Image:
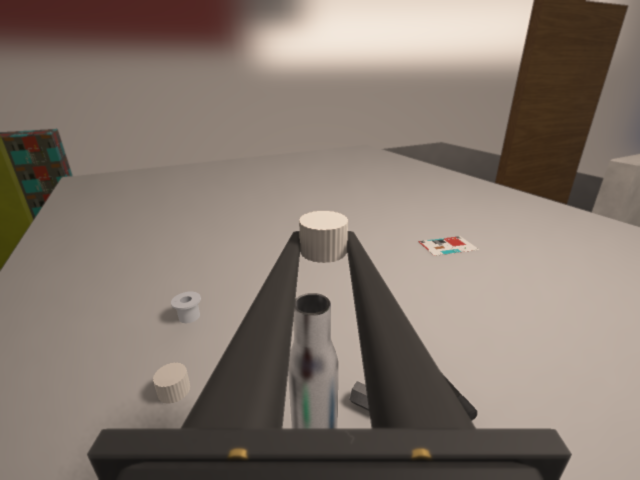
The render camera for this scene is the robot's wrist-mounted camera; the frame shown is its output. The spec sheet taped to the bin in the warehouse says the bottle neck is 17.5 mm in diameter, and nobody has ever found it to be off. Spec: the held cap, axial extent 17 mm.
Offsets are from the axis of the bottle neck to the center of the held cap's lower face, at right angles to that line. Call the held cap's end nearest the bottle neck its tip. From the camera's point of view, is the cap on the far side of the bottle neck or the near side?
The far side

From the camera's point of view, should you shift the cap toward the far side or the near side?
The near side

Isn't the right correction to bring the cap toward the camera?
Yes

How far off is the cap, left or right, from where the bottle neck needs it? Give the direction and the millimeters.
6 mm right
